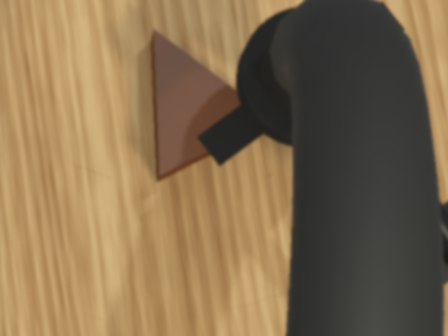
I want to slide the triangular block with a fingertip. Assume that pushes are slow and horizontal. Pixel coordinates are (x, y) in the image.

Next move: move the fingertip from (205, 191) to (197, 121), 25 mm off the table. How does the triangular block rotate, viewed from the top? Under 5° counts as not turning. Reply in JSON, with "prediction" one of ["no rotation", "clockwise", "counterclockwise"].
{"prediction": "no rotation"}
